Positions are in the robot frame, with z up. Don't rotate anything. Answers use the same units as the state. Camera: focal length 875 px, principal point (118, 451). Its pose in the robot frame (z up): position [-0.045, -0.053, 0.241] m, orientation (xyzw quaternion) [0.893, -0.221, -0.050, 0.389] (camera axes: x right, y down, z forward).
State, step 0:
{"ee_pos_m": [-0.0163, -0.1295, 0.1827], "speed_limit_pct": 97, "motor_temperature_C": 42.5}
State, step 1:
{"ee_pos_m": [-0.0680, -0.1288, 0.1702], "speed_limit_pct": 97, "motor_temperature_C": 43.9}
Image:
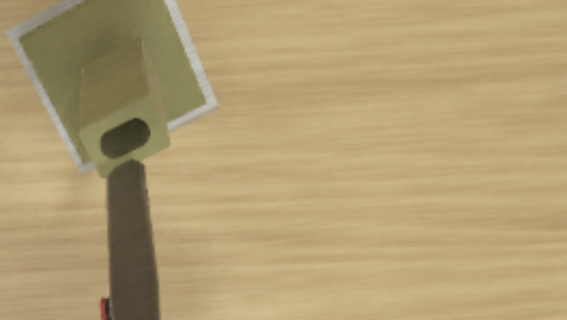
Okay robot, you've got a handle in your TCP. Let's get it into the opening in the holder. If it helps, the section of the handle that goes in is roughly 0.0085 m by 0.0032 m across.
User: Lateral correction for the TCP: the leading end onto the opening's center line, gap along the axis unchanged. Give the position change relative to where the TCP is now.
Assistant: [0.0004, 0.0000, 0.0000]
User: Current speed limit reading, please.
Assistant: 97%
